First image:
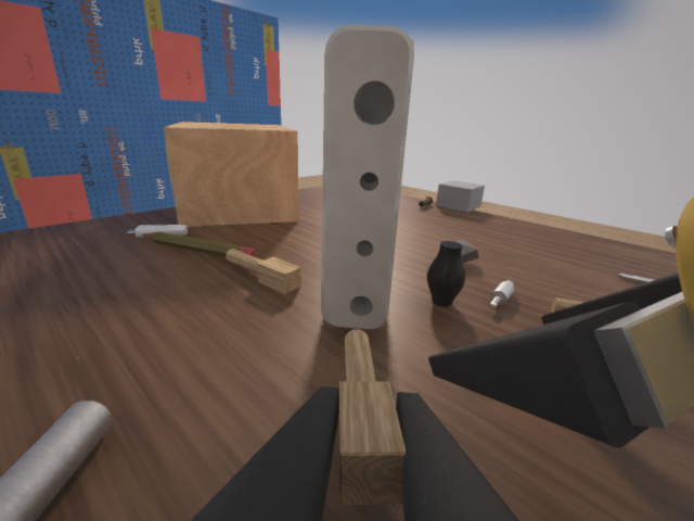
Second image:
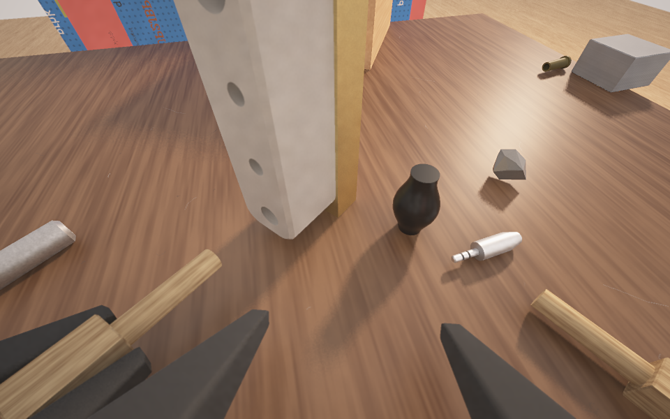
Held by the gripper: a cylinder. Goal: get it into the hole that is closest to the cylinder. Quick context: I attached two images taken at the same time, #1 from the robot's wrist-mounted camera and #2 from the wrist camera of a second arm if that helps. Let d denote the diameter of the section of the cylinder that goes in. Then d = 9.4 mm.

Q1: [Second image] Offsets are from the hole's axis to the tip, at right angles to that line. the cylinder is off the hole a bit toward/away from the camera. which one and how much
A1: toward, 1.5 mm
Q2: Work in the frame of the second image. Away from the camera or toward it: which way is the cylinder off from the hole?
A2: toward
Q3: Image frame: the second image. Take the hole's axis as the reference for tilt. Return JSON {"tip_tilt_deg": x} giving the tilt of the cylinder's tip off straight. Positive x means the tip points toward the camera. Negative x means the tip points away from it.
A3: {"tip_tilt_deg": -10}
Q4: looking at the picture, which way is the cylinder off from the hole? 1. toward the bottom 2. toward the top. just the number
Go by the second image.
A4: 2
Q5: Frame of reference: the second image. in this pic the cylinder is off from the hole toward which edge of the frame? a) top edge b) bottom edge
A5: a
